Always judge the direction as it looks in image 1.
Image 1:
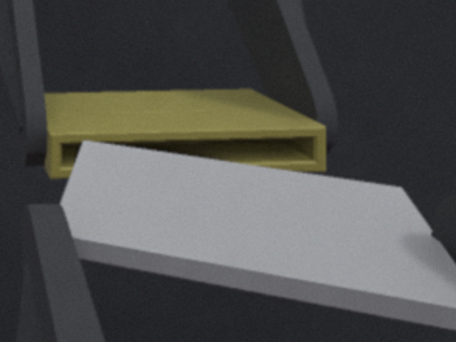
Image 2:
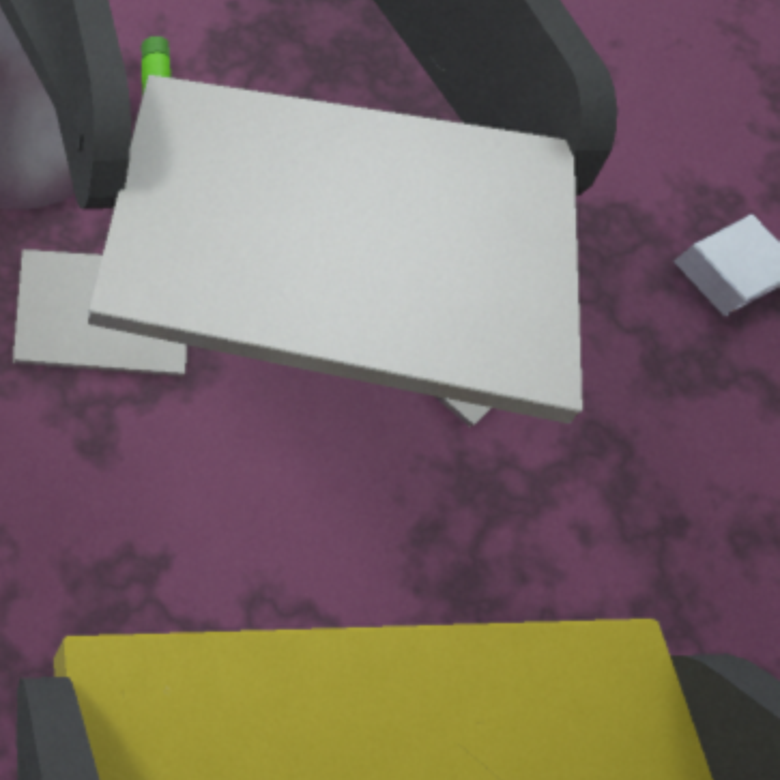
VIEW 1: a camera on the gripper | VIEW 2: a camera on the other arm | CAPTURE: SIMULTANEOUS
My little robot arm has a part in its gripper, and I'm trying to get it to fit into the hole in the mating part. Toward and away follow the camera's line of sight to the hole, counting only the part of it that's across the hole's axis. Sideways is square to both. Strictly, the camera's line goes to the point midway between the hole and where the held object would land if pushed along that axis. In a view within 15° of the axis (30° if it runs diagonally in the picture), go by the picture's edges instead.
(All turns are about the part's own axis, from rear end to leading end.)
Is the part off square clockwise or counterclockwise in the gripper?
clockwise
